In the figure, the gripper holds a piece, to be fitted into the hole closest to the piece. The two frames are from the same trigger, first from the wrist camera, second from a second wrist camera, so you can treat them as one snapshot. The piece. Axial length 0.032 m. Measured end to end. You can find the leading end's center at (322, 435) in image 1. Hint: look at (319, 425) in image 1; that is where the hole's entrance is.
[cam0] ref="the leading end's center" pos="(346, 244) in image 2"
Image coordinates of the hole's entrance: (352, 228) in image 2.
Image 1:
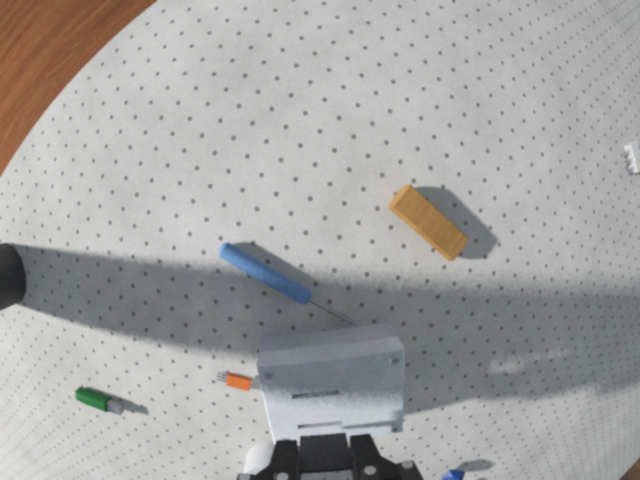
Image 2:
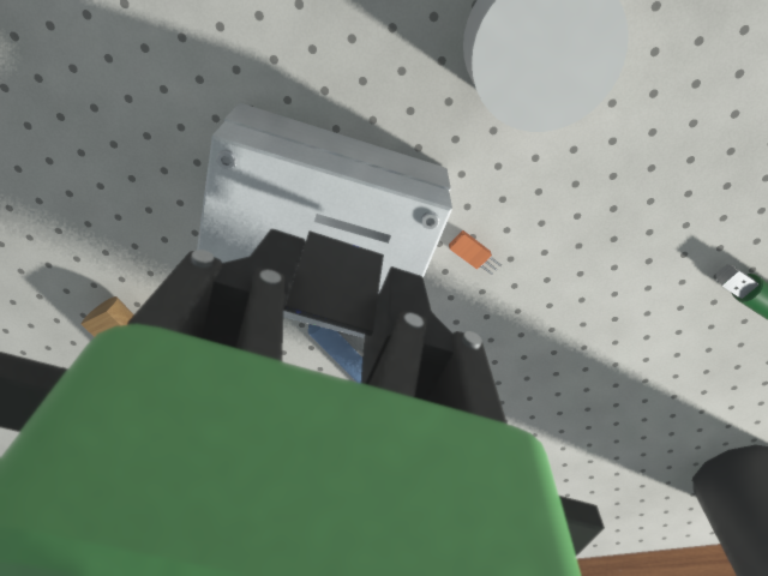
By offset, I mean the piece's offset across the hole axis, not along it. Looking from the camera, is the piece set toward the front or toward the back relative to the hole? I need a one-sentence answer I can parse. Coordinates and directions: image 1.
It is set toward the front.
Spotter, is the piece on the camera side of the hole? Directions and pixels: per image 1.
Yes
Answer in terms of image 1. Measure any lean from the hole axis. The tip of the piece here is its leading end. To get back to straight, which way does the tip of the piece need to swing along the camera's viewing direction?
Toward the camera
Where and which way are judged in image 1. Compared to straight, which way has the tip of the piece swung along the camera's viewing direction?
Away from the camera
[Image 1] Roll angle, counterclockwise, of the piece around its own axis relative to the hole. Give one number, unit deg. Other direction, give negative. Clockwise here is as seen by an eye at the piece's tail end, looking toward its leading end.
-2
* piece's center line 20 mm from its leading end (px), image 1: (324, 456)
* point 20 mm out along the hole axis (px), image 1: (321, 449)
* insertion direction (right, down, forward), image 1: [-0.05, -0.13, 0.99]
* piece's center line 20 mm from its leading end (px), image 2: (336, 290)
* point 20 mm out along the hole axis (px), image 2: (347, 260)
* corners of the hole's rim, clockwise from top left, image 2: (316, 213), (391, 235), (388, 243), (313, 221)
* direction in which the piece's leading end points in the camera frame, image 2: [0.09, -0.70, 0.71]
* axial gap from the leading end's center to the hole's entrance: 10.2 mm
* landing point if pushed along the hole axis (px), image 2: (348, 229)
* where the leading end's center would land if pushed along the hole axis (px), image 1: (321, 424)
